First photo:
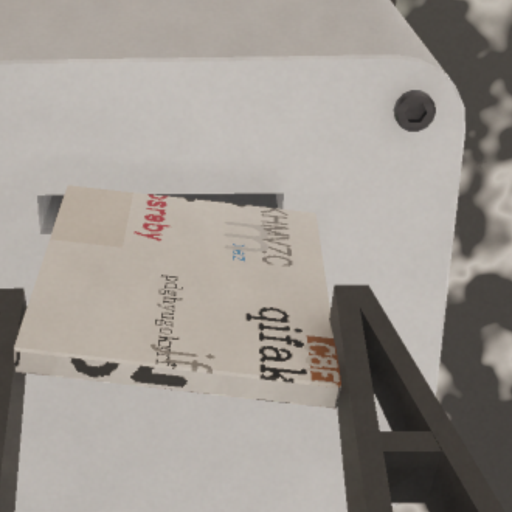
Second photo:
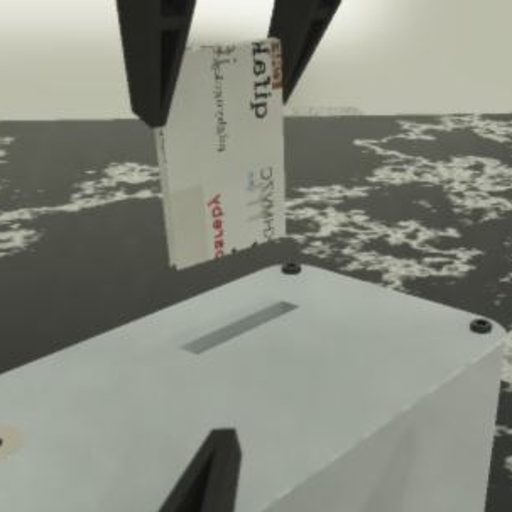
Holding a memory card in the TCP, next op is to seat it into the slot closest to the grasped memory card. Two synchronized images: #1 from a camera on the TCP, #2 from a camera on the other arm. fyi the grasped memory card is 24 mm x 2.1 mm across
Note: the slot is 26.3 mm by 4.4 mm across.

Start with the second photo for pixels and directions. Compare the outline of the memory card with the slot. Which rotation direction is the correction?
Counterclockwise
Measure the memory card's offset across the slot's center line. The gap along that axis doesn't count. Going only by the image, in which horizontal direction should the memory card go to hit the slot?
Rightward
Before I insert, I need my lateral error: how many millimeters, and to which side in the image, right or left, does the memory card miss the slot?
1 mm, left
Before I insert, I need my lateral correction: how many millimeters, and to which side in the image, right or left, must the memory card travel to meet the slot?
1 mm, right
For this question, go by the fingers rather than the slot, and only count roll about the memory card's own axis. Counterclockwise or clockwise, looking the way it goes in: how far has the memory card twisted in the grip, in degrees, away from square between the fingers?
clockwise, 7 degrees
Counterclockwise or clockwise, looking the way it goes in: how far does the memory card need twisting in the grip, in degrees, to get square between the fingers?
counterclockwise, 7 degrees
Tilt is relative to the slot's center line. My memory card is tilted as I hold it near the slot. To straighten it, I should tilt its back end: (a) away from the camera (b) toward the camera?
a
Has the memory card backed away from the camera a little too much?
Yes
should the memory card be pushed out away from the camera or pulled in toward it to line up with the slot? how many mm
pulled in toward the camera, 6 mm
